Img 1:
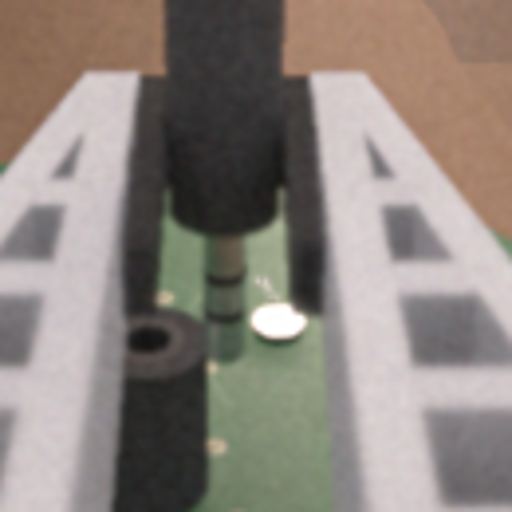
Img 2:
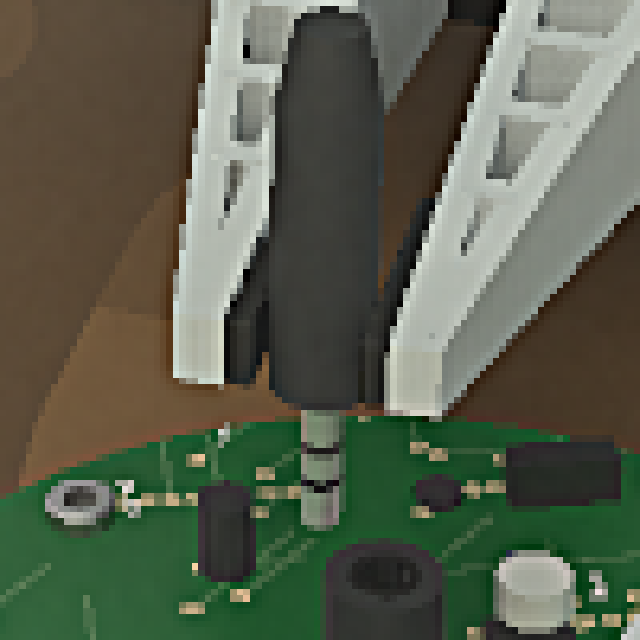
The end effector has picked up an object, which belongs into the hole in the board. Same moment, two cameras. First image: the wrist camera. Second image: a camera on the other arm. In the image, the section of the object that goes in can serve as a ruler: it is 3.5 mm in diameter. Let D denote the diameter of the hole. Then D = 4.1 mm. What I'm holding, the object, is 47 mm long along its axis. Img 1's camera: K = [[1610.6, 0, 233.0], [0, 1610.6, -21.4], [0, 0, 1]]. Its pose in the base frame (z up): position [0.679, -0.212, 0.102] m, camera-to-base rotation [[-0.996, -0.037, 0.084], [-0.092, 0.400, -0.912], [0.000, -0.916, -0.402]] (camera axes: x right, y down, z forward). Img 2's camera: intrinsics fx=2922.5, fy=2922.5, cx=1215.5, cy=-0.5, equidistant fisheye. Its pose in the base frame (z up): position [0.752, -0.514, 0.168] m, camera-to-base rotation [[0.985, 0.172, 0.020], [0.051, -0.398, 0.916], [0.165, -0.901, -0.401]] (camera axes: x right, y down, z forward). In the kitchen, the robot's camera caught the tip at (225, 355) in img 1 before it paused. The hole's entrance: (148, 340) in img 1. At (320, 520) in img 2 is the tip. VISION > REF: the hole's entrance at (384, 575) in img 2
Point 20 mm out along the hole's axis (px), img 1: (142, 131)
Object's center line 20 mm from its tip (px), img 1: (224, 139)
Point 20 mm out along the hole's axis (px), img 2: (389, 373)
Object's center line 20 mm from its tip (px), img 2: (322, 319)
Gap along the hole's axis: 2 mm
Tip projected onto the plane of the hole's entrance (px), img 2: (320, 535)
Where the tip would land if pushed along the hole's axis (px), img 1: (225, 370)

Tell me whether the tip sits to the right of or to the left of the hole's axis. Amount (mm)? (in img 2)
6 mm left

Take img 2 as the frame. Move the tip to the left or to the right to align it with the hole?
Right

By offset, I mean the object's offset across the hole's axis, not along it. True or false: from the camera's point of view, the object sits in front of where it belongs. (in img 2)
False

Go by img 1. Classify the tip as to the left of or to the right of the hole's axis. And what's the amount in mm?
6 mm right

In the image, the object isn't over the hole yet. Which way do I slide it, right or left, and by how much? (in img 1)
Left, 6 mm
